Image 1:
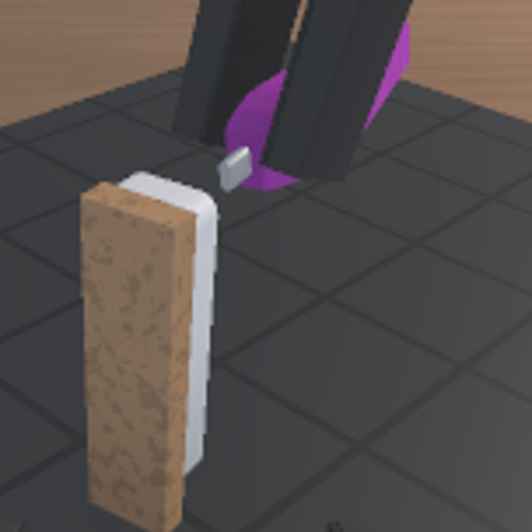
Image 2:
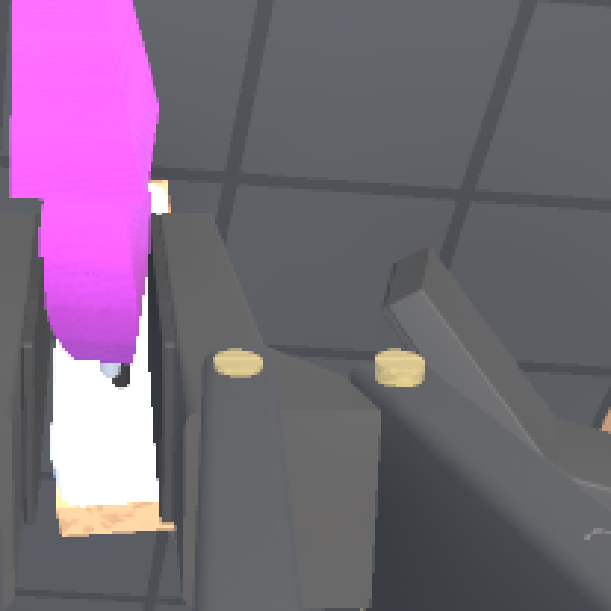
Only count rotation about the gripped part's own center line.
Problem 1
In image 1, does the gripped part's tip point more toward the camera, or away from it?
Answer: Toward
